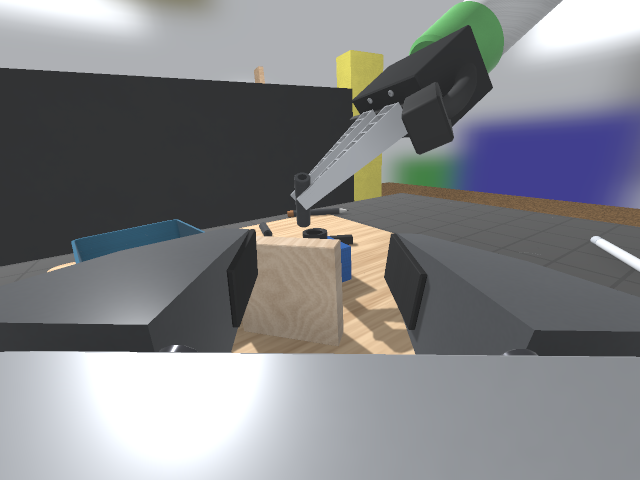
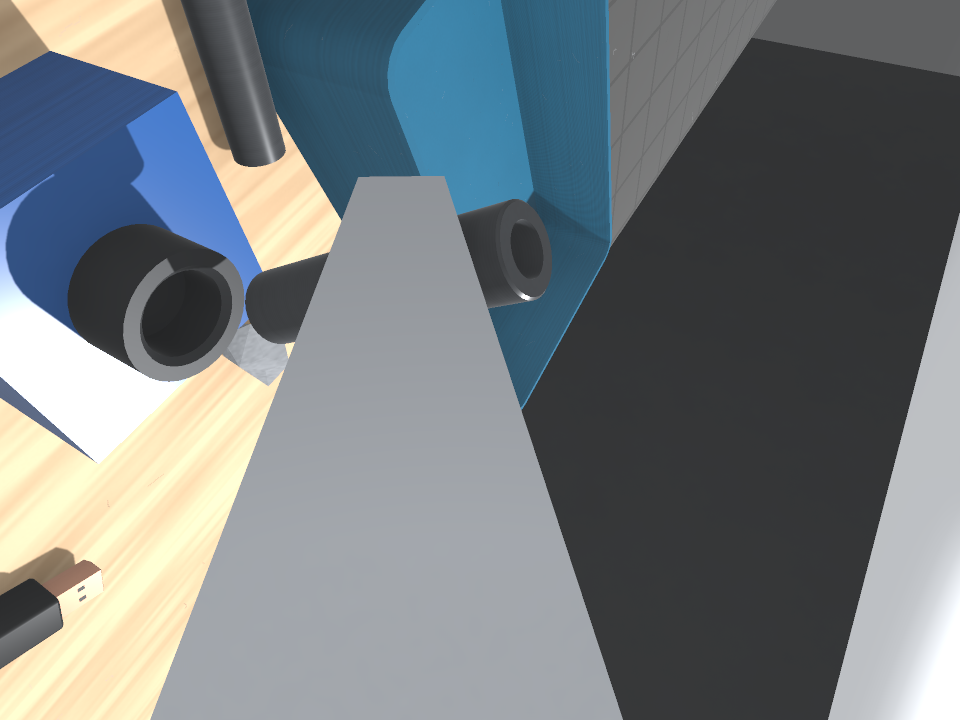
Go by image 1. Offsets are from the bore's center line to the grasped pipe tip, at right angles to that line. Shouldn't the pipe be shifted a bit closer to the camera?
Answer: No
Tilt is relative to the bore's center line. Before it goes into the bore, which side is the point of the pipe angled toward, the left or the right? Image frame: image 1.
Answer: It's angled toward the left.
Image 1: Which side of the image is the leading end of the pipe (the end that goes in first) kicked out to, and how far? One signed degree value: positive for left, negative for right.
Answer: 2°
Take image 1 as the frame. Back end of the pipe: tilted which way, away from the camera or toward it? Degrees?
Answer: Toward the camera, 30°
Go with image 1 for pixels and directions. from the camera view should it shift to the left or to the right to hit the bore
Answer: to the right
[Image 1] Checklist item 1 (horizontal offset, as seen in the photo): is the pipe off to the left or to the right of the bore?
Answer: Left
